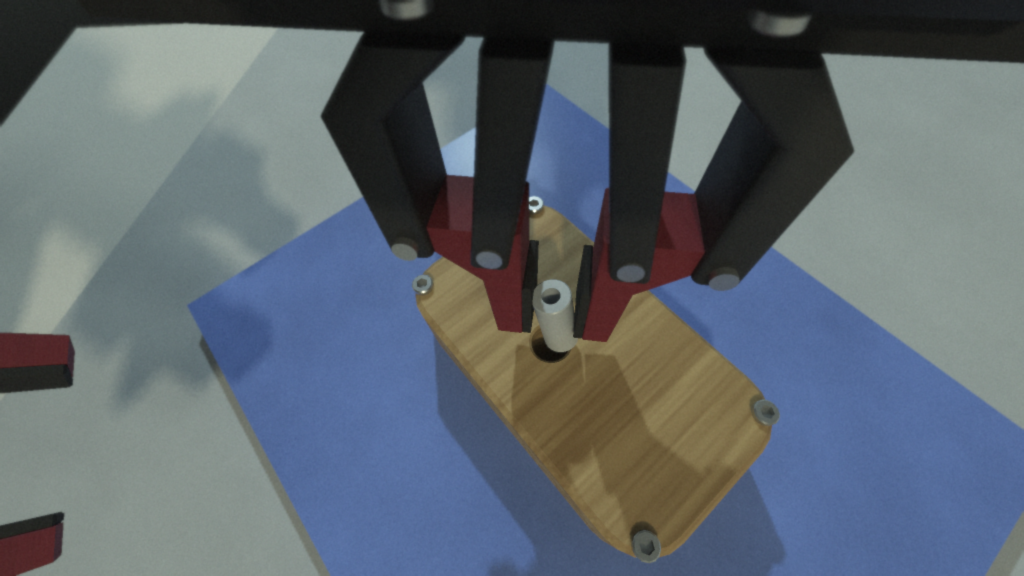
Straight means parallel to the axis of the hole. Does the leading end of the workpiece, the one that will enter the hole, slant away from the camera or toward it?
toward

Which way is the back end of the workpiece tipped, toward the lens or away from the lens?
Away from the lens

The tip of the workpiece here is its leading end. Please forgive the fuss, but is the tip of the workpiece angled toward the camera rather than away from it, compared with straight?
Yes

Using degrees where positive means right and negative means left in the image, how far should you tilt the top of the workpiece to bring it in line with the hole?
10°

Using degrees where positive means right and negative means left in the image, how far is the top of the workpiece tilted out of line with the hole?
-10°

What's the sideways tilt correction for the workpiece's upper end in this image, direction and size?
Right, 10°

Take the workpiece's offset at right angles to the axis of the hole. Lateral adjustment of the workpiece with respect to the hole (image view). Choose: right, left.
Left

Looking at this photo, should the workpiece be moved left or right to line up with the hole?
It should be moved left.

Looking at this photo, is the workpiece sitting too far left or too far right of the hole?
It's sitting too far right.

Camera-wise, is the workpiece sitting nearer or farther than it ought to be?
farther

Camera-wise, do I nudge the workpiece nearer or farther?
nearer

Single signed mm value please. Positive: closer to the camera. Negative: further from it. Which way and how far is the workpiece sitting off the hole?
-0.7
